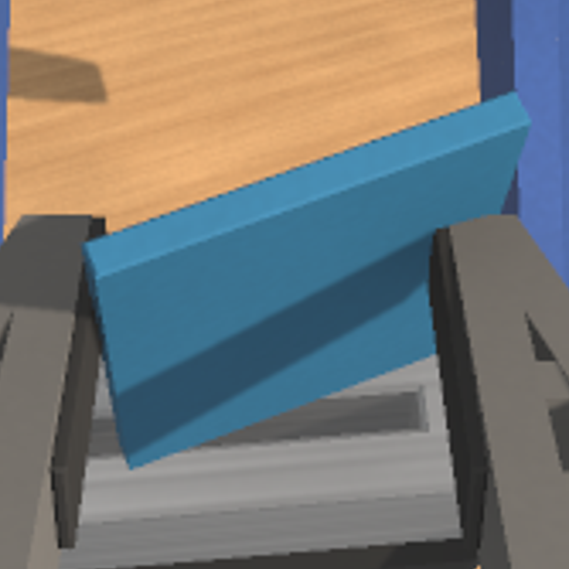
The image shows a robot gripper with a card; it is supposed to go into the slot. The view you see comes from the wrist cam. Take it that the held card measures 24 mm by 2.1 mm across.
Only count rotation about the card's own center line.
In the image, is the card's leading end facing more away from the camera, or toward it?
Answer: Away
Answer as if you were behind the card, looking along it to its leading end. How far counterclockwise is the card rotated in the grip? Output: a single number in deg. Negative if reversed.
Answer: 22
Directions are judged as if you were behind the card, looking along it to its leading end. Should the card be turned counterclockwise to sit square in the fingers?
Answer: No
